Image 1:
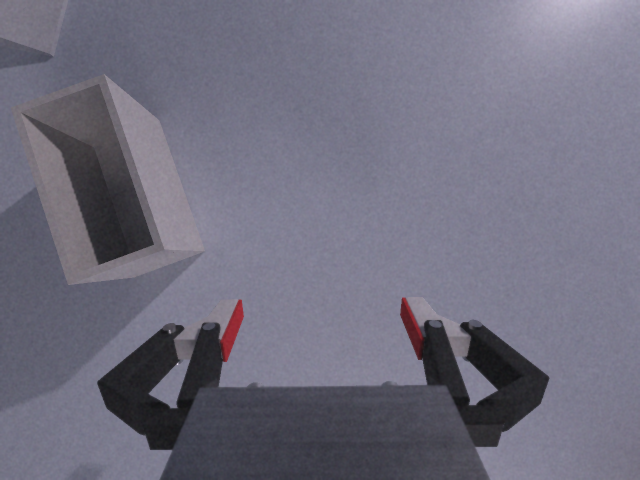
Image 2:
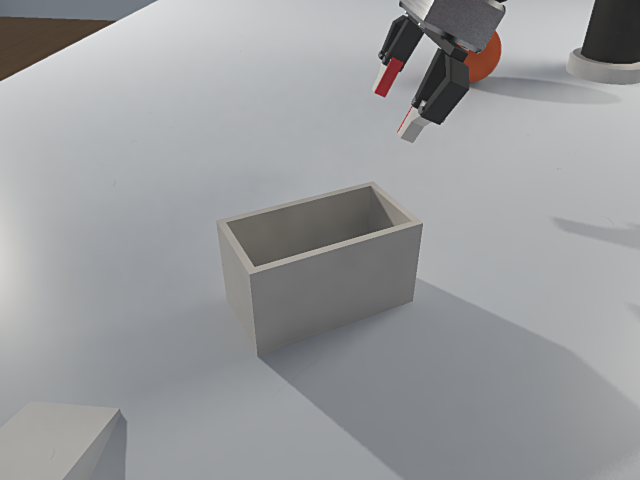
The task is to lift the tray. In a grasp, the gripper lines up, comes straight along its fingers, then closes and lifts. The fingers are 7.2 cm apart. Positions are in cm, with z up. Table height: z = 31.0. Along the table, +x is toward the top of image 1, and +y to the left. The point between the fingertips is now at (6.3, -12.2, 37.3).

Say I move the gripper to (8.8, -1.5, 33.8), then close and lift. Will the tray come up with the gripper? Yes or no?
Yes

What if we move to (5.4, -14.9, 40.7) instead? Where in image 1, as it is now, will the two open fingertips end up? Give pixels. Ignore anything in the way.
(296, 349) and (504, 347)
